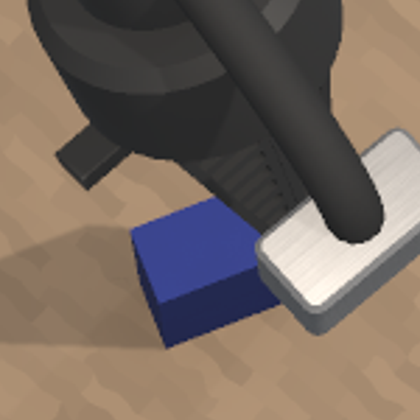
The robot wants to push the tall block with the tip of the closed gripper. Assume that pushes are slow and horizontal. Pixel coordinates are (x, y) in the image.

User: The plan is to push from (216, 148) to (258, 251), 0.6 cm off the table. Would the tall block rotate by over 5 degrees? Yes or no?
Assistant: Yes
